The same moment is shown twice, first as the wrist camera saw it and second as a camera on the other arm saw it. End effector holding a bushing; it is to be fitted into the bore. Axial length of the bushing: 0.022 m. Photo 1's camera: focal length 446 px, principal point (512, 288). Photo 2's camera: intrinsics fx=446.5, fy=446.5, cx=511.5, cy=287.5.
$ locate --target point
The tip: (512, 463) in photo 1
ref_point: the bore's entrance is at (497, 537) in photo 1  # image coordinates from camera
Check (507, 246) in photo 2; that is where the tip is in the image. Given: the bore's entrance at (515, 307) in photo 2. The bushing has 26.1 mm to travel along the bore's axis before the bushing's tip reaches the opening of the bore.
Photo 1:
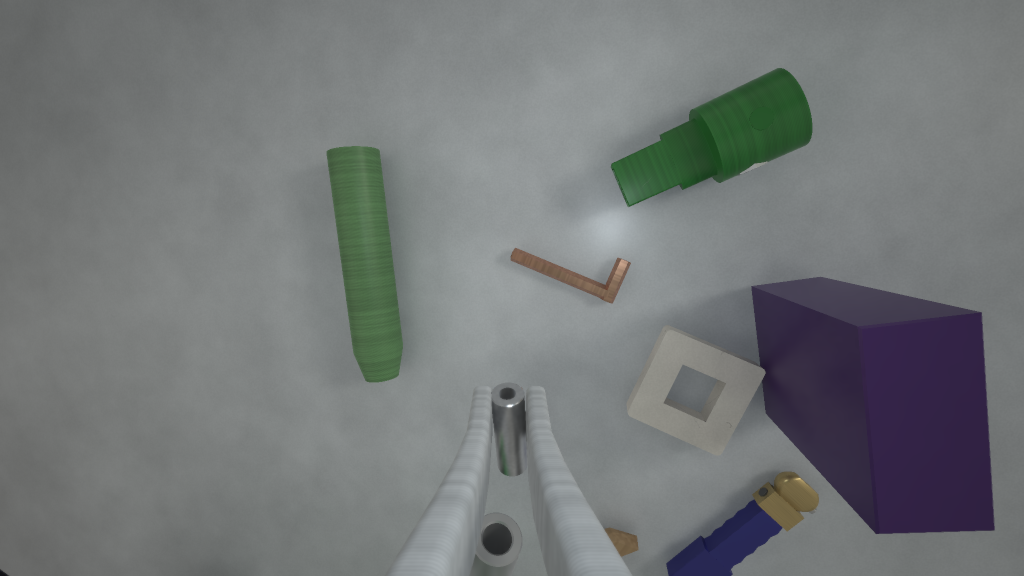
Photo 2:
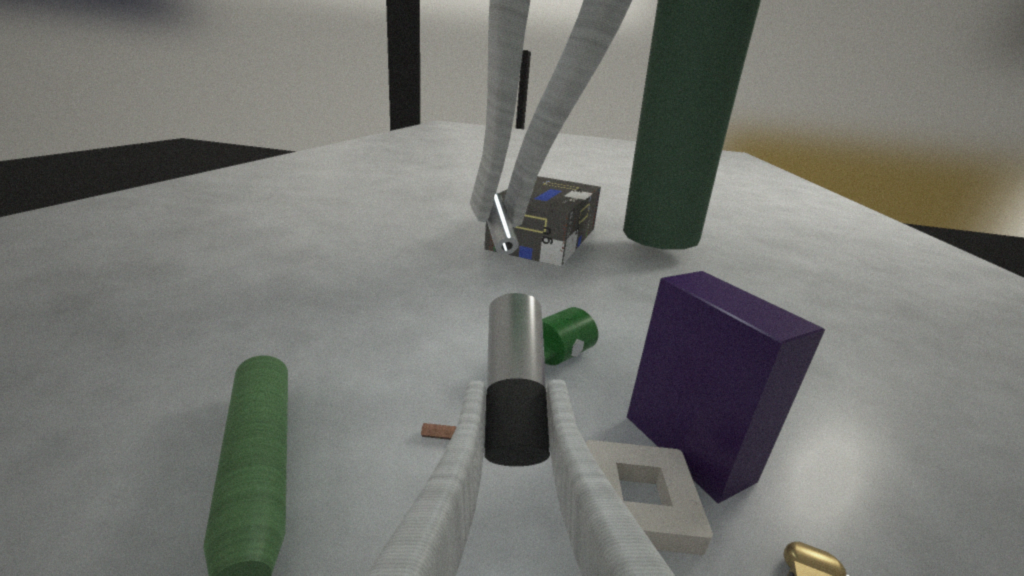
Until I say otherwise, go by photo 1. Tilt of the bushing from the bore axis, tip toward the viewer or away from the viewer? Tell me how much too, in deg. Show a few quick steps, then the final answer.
Tip at (512, 463)
20 mm back along its center line: (507, 400)
If it were straight, that would be at (528, 409)
The difference has a component of 3.5 px away from the viewer
At about 3.81 px/mm, that's 3.5 / 3.81 = 0.9 mm
Its tail end leans asin(0.9 / 20) = 3° that way, so its tip points toward the viewer
=> 3° toward
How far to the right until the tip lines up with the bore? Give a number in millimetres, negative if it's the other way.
1.6
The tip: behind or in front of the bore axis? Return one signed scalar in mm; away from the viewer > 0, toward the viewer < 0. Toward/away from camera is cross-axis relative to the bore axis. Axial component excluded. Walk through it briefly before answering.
Photo 1: tip at (512, 463), bore at (497, 537)
Photo 2: tip at (507, 246), bore at (515, 307)
Let g be the gap along the axis, d the offset away from photo 1's camera, and s the offset to the right in photo 1
s ≈ -1.6 mm
In photo 1 it looks 15.4 mm out along the axis: 0.42 g + 0.91 d + 0.01 s = 15.4
In photo 2 it looks 18.5 mm out along the axis: 0.81 g - 0.58 d - 0.07 s = 18.5
Solving: g = 26.2 mm, d = 4.9 mm
=> 4.9
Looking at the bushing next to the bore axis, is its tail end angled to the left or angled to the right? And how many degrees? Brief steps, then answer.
Tip at (512, 463)
20 mm back along its center line: (507, 400)
If it were straight, that would be at (528, 409)
The difference has a component of 22.2 px to the left
At about 4.82 px/mm, that's 22.2 / 4.82 = 4.6 mm
Its tail end leans asin(4.6 / 20) = 13° that way, so its tip points to the right
=> 13° left
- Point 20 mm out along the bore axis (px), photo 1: (509, 498)
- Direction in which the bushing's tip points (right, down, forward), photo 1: [0.05, 0.86, 0.51]
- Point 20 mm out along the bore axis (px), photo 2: (514, 250)
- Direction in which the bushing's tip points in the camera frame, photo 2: [0.24, 0.75, -0.62]
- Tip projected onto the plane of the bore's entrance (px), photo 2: (507, 318)
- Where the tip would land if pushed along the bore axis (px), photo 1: (496, 517)
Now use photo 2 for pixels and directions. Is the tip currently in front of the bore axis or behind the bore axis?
Behind
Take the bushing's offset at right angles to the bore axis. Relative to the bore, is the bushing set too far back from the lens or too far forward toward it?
Too far back from the lens, 4.6 mm.
